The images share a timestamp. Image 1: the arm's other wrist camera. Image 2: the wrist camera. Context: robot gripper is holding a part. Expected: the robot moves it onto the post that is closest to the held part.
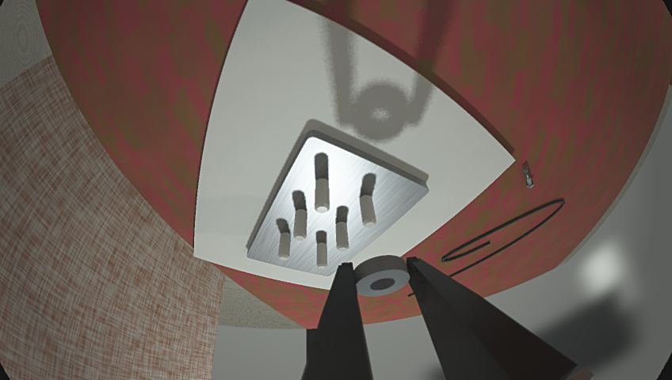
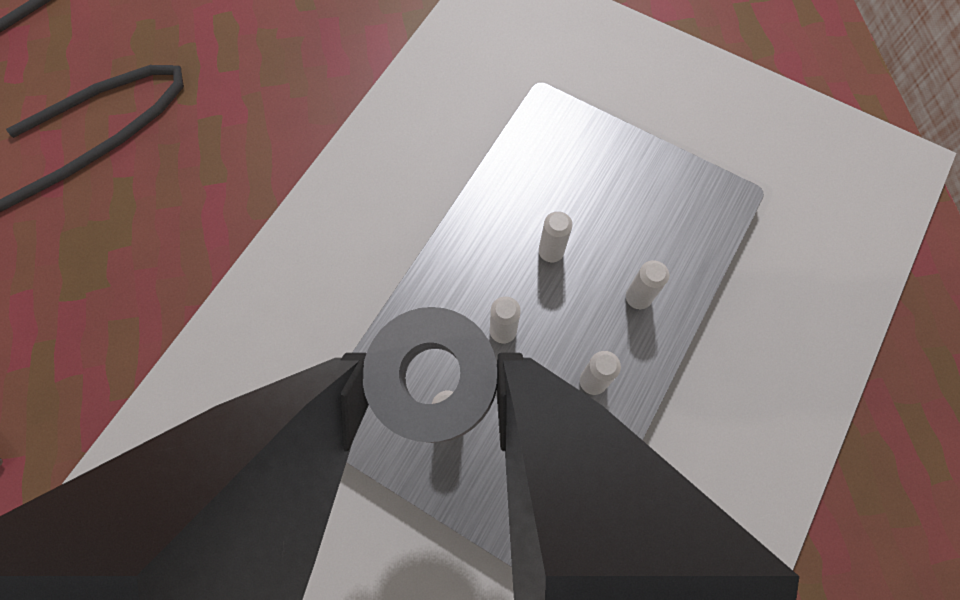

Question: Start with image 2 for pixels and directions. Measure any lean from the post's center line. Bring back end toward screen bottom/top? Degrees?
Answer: Toward screen top, 6°
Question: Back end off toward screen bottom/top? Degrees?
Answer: Toward screen bottom, 6°
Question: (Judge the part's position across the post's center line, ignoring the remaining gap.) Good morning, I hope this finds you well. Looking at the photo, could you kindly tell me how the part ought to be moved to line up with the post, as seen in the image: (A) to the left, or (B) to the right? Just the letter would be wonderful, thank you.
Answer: B
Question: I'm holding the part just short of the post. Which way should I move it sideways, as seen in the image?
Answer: Right.
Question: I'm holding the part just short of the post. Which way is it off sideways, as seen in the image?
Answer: Left.
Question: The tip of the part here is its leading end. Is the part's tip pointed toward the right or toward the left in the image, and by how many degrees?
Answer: Toward the right, 3°
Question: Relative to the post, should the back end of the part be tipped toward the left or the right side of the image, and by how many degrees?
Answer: Toward the right side, 3 degrees
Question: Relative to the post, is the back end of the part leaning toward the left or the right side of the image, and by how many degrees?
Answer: Toward the left side, 3 degrees
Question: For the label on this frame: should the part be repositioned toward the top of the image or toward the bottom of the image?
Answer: Bottom
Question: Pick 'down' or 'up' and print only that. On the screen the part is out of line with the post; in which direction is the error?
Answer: up
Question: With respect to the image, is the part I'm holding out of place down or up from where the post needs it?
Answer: up
